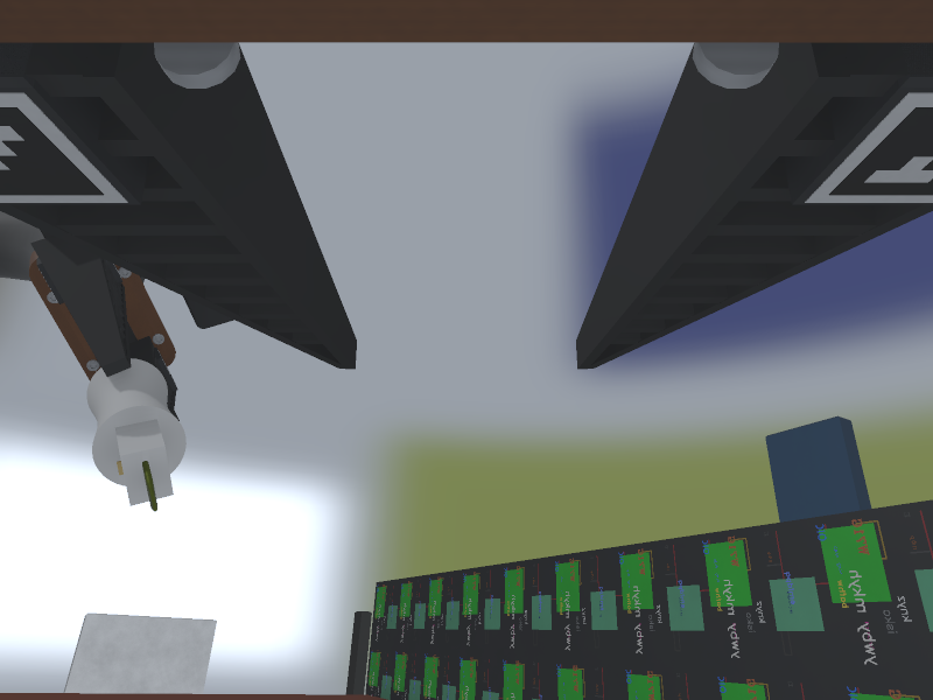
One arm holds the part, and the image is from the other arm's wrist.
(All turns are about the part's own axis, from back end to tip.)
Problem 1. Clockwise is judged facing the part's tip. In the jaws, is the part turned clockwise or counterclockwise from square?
Clockwise
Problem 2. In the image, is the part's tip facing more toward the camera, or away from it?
Toward
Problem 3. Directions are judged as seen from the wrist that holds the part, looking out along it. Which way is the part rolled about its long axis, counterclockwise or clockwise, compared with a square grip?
Counterclockwise
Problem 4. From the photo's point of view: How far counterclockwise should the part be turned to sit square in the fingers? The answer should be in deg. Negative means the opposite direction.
15
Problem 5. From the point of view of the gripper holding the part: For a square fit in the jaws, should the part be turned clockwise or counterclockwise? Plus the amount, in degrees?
Clockwise, 15 degrees
